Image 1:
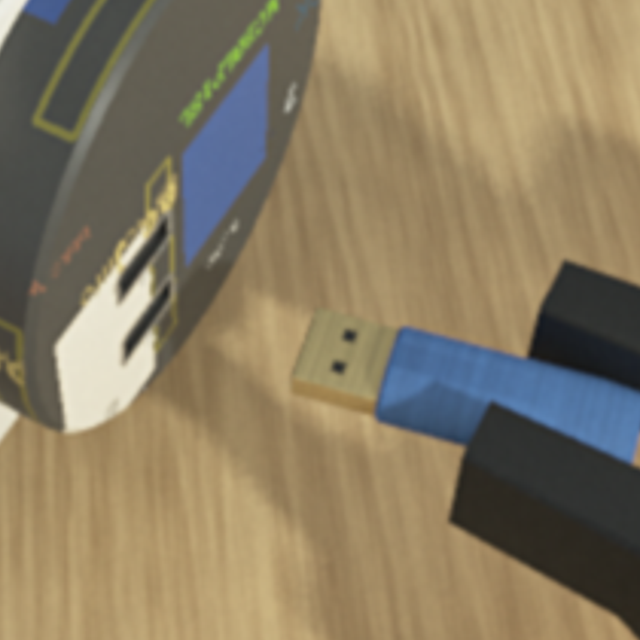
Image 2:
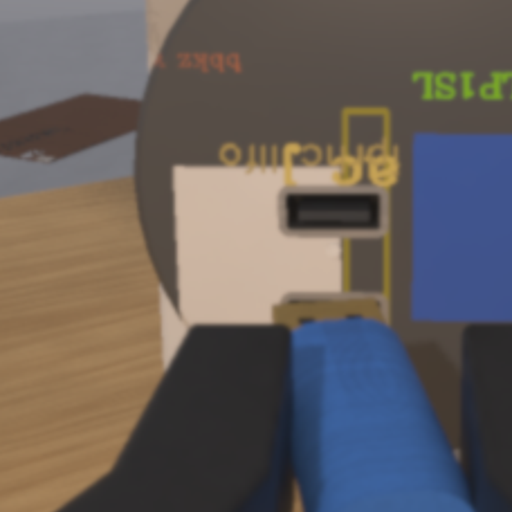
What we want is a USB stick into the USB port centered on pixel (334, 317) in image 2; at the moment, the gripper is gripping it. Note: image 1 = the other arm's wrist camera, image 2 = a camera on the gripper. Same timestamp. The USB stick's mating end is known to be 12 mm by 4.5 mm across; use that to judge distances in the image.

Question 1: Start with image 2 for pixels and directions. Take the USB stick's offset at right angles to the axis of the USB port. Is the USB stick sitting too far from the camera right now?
No
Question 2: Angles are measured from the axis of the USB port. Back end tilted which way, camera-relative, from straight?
Toward the camera.
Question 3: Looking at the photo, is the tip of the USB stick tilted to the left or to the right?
To the left.
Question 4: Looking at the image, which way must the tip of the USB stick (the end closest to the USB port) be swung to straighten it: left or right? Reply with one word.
right
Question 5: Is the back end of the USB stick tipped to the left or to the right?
right
